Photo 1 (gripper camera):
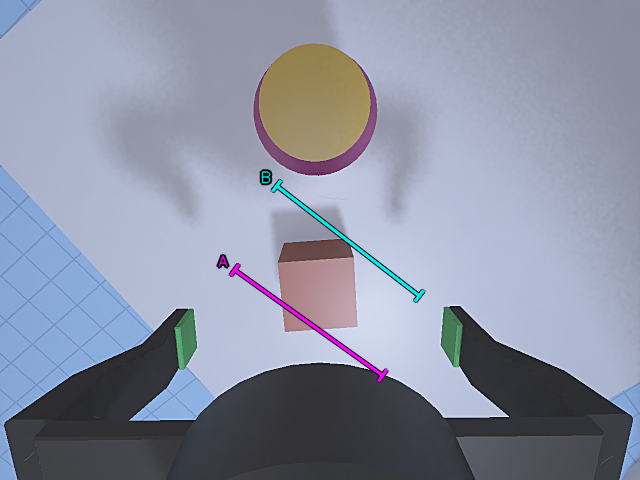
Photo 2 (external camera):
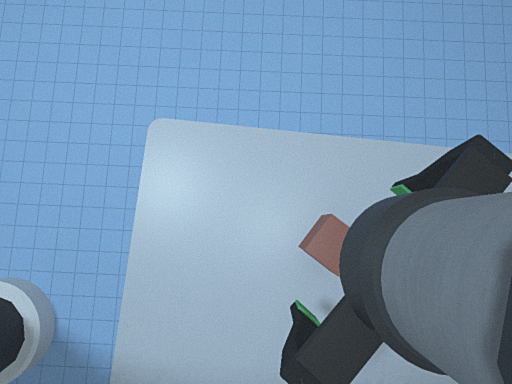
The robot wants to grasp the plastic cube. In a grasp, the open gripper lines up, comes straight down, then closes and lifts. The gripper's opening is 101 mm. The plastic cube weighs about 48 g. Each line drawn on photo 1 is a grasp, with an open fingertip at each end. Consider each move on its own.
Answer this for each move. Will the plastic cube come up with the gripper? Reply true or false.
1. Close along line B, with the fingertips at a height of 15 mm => false
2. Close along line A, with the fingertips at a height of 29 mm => false
